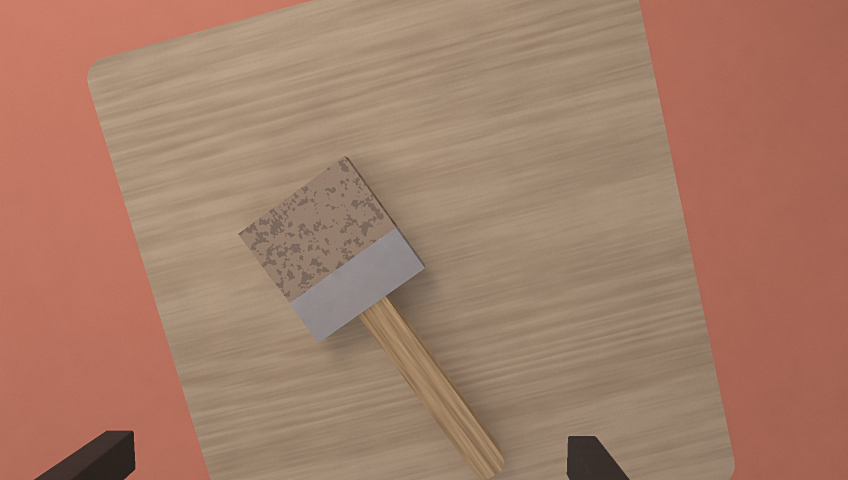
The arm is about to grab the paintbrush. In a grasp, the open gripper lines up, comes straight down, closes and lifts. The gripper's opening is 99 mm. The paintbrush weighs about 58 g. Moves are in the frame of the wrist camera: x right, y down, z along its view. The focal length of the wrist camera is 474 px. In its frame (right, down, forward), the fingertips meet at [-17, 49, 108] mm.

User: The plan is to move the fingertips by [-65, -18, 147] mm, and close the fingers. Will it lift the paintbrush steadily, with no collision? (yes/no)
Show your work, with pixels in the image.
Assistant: Open fingertips: [180, 296] and [363, 298]
Their height above the table: 7 mm
Way in: a finger hits the paintbrush at [363, 291].
Answer: no

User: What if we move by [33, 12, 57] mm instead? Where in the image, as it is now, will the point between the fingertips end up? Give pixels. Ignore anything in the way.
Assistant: [471, 415]

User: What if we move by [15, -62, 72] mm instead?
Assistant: [419, 206]

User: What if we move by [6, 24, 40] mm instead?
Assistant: [388, 472]

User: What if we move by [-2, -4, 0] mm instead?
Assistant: [341, 433]

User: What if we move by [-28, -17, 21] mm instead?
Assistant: [259, 356]

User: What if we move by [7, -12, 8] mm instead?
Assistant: [382, 389]
